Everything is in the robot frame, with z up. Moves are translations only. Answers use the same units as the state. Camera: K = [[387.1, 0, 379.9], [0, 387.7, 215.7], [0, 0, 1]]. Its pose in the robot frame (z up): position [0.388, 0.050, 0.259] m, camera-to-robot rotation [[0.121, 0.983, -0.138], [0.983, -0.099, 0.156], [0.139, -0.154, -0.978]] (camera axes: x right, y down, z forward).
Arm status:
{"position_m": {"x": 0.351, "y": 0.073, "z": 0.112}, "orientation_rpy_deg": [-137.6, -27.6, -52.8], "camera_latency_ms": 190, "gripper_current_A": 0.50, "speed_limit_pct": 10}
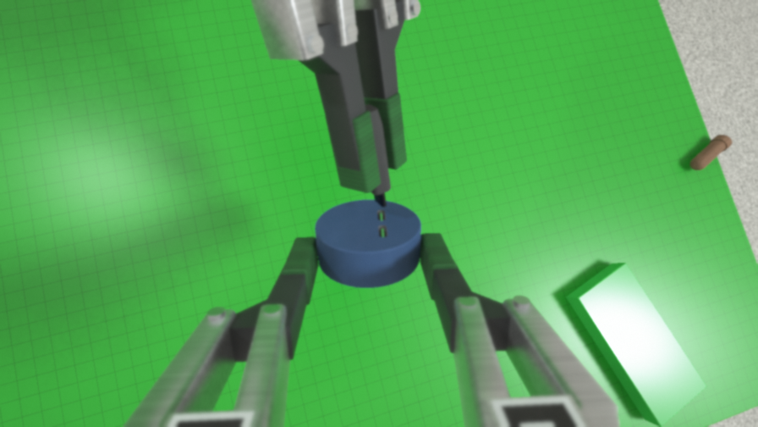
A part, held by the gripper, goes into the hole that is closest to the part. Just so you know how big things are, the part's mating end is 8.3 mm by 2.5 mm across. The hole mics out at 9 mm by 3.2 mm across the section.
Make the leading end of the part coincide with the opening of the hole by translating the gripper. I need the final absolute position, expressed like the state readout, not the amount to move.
{"x": 0.356, "y": 0.073, "z": 0.110}
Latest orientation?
[-137.6, -27.6, -52.8]
